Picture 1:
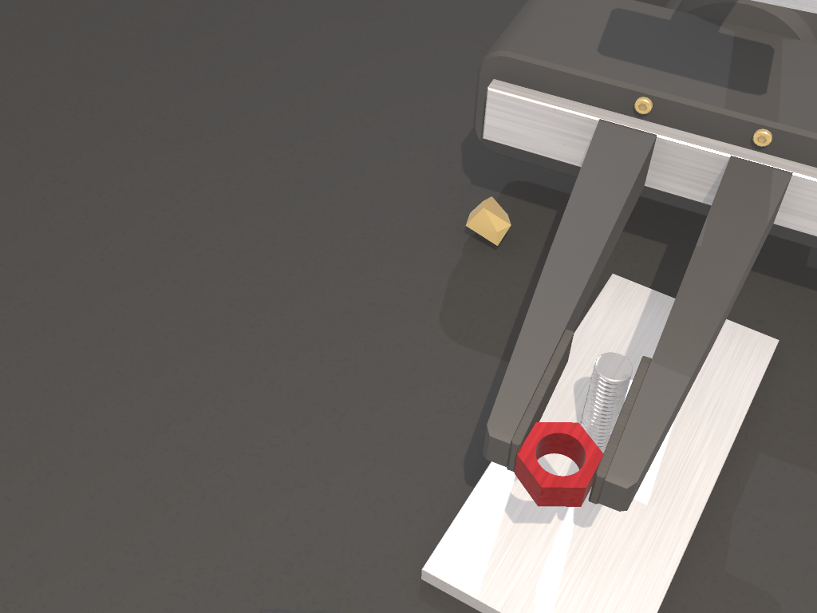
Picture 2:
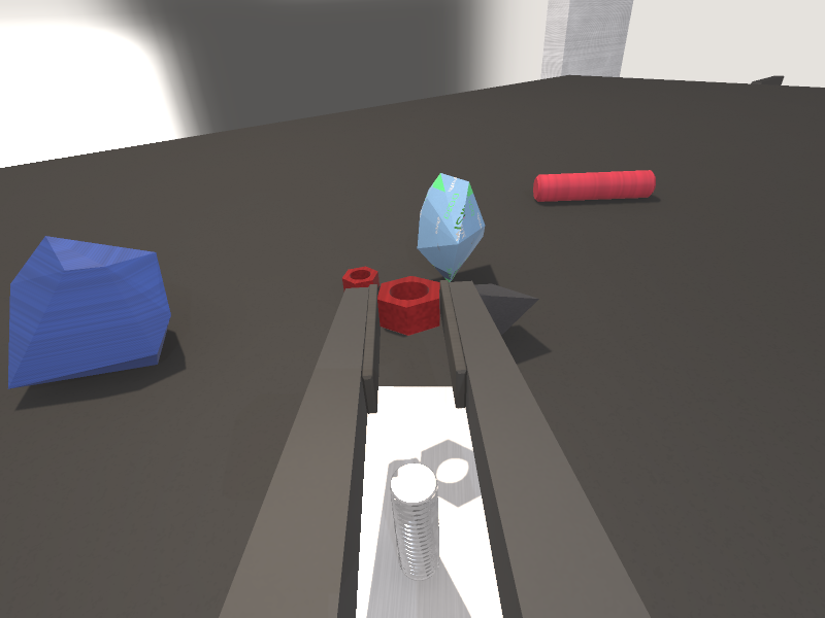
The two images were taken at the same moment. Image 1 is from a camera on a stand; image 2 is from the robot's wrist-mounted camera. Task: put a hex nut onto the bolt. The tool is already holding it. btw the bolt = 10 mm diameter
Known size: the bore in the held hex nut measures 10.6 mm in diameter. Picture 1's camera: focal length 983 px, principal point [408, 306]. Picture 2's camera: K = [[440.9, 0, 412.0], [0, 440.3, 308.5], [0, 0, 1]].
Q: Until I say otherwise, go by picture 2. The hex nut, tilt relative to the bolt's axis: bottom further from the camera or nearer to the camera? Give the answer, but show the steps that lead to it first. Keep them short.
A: If it were straight, the hex nut would be seen about 56° from end-on
It's seen about 60° from end-on
Its upper end leans 60 - 56 = 4° further from the camera, so its bottom points nearer to the camera
Answer: Nearer

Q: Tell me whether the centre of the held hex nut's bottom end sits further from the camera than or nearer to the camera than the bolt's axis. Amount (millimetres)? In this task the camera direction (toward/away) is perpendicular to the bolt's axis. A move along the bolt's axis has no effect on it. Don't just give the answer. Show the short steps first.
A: Picture 2: bottom at [410, 318], bolt at [413, 482]
Picture 1: bottom at [556, 474], bolt at [613, 366]
Let g be the gap along the axis, d the offset away from picture 2's camera, and s the offset to the right in picture 2
s ≈ 1.9 mm
In picture 2 it looks 41.8 mm out along the axis: 0.59 g + 0.81 d - 0.01 s = 41.8
In picture 1 it looks -26.2 mm out along the axis: 0.66 g - 0.75 d + 0.07 s = -26.2
Solving: g = 10.3 mm, d = 44.1 mm
Answer: Further, 44.1 mm
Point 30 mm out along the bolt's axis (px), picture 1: [635, 283]
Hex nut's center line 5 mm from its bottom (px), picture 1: [558, 462]
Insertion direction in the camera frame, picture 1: [-0.02, 0.68, 0.73]
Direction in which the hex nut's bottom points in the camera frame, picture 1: [0.01, 0.64, 0.77]
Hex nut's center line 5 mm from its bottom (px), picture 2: [409, 302]
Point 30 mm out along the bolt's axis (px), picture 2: [404, 368]
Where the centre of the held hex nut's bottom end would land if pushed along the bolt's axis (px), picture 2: [412, 347]
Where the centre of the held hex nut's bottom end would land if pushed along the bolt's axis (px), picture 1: [550, 499]
